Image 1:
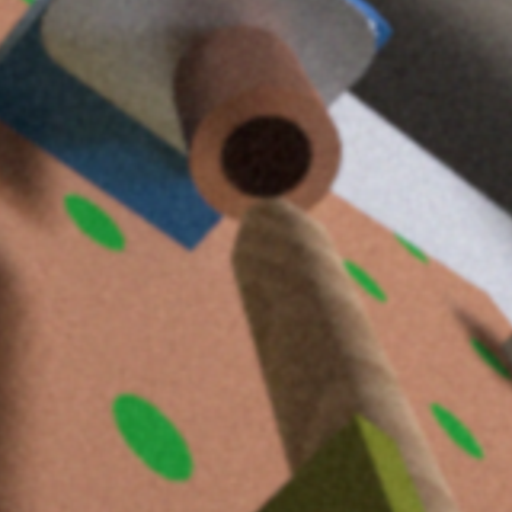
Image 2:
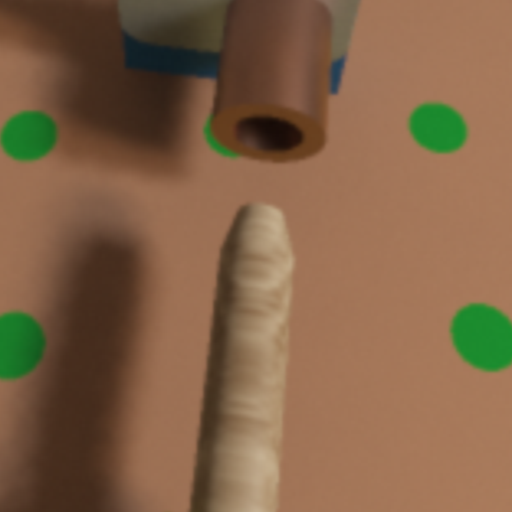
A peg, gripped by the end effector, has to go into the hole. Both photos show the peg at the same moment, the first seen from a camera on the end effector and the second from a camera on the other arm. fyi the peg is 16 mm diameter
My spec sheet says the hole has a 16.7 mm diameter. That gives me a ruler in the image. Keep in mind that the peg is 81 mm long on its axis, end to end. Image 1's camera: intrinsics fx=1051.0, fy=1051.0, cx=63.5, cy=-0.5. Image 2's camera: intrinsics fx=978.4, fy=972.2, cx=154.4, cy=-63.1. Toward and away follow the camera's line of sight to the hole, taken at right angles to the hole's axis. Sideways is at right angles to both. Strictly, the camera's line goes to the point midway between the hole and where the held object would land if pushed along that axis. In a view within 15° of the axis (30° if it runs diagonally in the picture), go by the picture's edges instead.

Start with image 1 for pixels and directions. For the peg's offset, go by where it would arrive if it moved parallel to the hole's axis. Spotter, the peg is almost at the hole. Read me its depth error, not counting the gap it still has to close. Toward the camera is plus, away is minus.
-2.3 mm

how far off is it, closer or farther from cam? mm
farther, 2.3 mm

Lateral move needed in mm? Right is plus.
3.5 mm
